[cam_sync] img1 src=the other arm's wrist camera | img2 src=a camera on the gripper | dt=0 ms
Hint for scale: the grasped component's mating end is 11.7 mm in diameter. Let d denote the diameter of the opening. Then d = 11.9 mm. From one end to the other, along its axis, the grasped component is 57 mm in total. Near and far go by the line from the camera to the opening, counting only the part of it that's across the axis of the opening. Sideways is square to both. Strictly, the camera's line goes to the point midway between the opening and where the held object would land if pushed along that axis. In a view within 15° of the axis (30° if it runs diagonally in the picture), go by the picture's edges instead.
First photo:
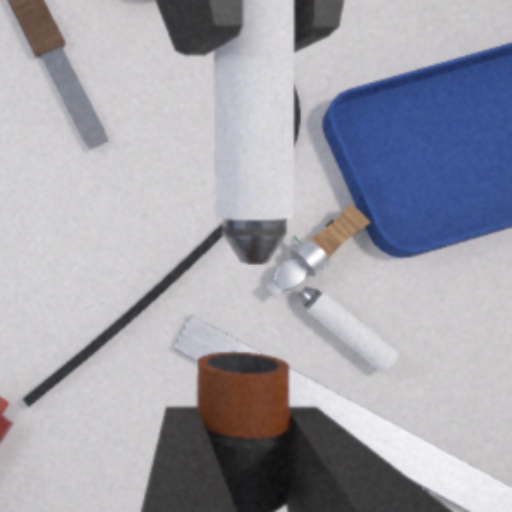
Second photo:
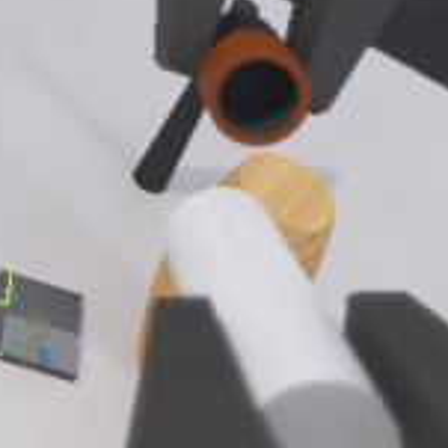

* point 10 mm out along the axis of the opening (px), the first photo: (243, 304)
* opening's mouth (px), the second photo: (258, 97)
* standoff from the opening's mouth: 15.5 mm

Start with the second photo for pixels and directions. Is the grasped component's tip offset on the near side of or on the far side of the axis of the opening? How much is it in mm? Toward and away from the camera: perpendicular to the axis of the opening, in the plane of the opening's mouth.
7.3 mm to the far side

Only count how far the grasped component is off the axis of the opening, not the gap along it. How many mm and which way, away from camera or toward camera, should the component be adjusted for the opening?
7.3 mm toward the camera.
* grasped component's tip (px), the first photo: (254, 261)

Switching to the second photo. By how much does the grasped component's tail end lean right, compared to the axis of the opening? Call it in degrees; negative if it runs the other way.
4
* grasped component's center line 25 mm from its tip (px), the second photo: (244, 293)
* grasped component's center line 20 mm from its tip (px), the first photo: (253, 155)

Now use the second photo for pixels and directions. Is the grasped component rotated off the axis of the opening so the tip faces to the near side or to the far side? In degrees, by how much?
1 degree to the far side
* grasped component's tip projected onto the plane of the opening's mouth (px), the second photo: (194, 171)
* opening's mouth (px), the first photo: (242, 363)
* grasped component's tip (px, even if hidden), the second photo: (207, 214)
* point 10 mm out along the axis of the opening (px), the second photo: (270, 120)
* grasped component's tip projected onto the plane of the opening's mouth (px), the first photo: (253, 343)

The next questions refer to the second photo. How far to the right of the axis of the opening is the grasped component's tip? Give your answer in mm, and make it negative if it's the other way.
-12.7

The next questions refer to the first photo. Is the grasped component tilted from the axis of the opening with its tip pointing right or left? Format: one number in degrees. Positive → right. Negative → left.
1

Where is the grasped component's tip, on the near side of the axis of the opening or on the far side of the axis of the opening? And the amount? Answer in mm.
14.6 mm to the far side

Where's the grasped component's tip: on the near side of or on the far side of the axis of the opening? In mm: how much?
14.6 mm to the far side
